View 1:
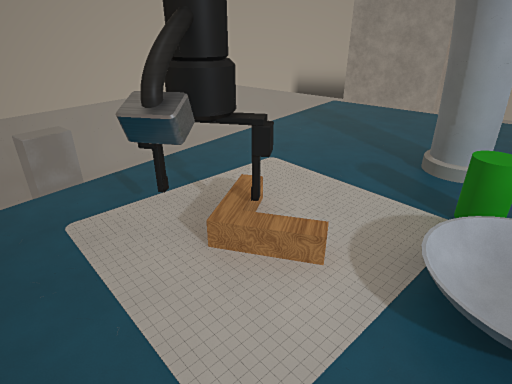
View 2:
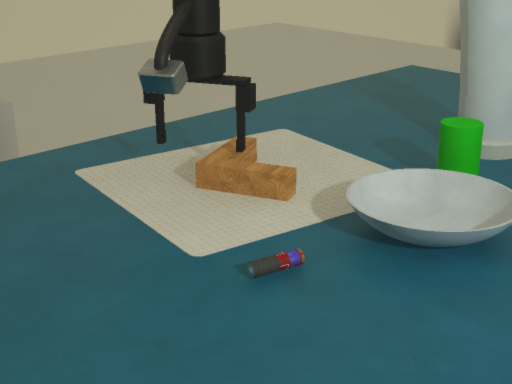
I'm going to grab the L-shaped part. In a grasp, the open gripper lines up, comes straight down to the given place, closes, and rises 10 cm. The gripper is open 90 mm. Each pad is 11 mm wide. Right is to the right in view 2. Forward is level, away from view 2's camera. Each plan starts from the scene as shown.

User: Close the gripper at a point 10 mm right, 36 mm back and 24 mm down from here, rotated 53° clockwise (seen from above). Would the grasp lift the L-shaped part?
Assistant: No

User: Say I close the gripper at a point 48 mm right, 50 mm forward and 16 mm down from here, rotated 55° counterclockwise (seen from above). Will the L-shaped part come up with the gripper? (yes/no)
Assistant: no

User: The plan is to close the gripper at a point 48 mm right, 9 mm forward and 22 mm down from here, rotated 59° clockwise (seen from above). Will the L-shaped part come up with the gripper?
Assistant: No.

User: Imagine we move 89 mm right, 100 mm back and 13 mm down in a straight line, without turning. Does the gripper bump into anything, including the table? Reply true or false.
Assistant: true

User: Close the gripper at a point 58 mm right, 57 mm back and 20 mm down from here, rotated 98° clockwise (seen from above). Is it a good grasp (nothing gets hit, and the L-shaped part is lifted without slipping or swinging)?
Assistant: Yes.
